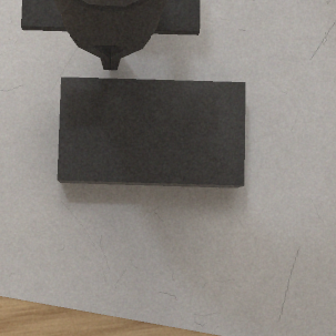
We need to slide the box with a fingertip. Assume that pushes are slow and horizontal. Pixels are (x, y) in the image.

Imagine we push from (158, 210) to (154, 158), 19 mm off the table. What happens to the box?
It slides along with almost no turn.

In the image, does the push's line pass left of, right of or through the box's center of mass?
Through it
